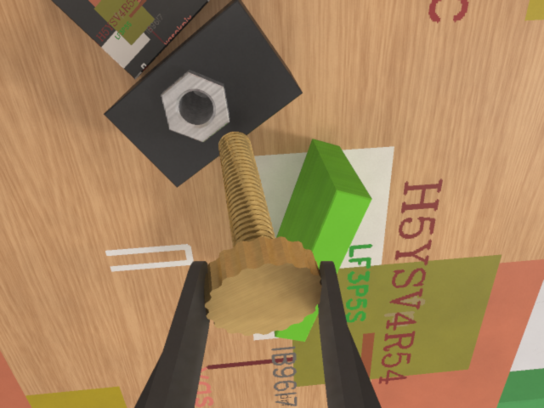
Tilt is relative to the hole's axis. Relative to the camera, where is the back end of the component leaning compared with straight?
Away from the camera
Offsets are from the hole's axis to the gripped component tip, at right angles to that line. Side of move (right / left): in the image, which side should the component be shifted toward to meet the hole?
Left
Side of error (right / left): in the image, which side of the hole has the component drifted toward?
Right
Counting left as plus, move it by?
15.5 mm
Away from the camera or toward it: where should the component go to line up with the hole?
Toward it
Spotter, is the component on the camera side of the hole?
No
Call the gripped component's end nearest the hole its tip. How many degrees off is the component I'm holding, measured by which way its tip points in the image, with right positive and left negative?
-9°
